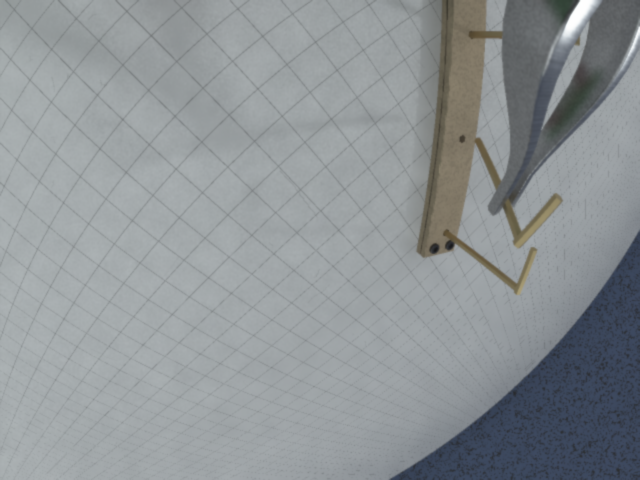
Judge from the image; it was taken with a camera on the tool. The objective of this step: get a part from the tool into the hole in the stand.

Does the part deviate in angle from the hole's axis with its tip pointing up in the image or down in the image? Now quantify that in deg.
26 deg up
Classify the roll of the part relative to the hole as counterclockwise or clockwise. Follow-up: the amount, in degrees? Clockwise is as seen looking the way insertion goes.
Unclear from this view: somewhere between 41 deg clockwise and 4 deg counterclockwise. A closer look or another angle would help.
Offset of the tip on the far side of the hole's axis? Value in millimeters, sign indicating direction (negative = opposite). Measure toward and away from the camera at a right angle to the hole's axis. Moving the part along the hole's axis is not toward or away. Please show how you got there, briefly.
Tip at (478, 140), hole at (462, 139)
Gap along the axis ≈ 12.2 mm
Pushed straight in, it lands at (460, 134)
Its miss has a component of 3.6 px toward the camera
Scale that way ≈ 1.45 px/mm
Offset = 3.6 / 1.45 = 2.5 mm
Final answer: -2.5
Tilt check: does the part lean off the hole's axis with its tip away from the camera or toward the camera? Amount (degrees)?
21 deg away
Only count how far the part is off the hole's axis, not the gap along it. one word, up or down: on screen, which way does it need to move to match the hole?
down
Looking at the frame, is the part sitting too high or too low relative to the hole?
Too high
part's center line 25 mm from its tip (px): (494, 175)
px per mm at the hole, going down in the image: 2.0
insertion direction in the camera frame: [-0.33, -0.46, 0.82]
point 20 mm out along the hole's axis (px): (492, 150)
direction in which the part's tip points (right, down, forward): [0.11, -0.76, 0.64]
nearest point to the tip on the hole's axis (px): (480, 145)
